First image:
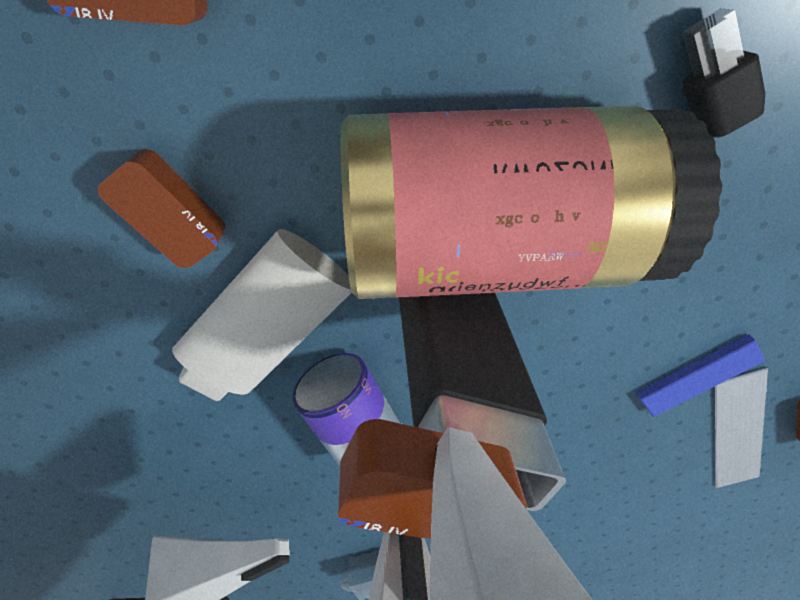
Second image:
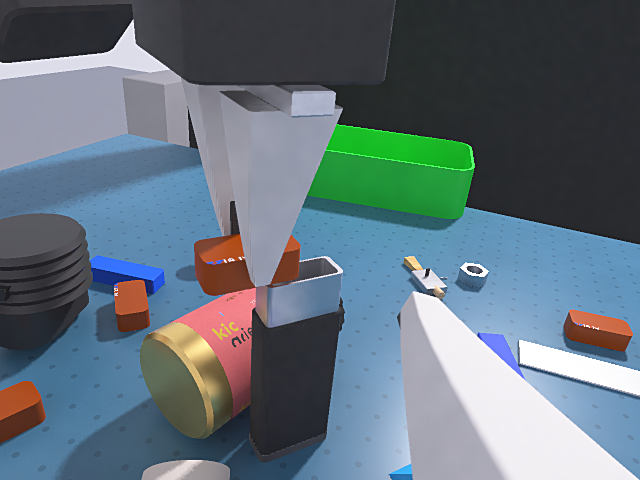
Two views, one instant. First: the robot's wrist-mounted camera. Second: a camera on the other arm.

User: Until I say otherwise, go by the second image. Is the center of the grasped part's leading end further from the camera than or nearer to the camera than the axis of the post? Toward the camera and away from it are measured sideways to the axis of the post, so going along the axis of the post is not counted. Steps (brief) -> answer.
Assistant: The second image: leading end at [247, 275], post at [300, 271]
The first image: leading end at [426, 458], post at [496, 484]
Let g be the gap along the axis, d the offset away from the second image's camera, and s the offset to the right in the second image
s ≈ -20.1 mm
In the second image it looks -2.9 mm out along the axis: 0.85 g + 0.52 d + 0.03 s = -2.9
In the first image it looks -13.8 mm across the axis (right is positive): 0.88 d + 0.48 s = -13.8
Solving: g = 0.2 mm, d = -4.7 mm
Answer: nearer
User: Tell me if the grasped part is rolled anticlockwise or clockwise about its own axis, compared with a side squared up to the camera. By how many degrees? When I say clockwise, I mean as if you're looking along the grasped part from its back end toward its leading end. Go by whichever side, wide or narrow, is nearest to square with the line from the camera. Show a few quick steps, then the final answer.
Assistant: Across its leading end, its midline runs from [199, 284] to [291, 266]
Square to the camera, that would run from [197, 274] to [296, 275]
So it's rolled about 21° anticlockwise
Answer: anticlockwise, 21 deg
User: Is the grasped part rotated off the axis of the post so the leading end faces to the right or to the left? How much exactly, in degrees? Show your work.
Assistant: Leading end at [247, 275]
10 mm back along its center line: [248, 252]
If it were straight, that would be at [248, 252]
The difference has a component of 0.1 px to the right
At about 2.73 px/mm, that's 0.1 / 2.73 = 0.0 mm
Its back end leans asin(0.0 / 10) = 0° that way
Answer: 0 deg
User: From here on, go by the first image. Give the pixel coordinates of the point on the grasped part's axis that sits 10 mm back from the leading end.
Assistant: [431, 498]
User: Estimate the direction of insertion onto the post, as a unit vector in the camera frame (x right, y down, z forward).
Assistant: [-0.07, -0.56, 0.82]
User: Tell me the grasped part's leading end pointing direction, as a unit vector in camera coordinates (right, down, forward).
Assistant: [-0.07, -0.57, 0.82]
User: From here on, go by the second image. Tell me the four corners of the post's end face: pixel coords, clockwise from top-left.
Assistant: [254, 269], [327, 255], [345, 272], [268, 288]
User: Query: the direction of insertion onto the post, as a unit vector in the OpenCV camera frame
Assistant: [-0.08, 0.88, 0.46]
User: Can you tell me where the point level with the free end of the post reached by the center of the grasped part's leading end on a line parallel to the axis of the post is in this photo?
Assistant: [247, 275]
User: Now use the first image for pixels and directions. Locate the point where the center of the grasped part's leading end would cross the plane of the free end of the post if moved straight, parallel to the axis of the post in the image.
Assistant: [426, 458]
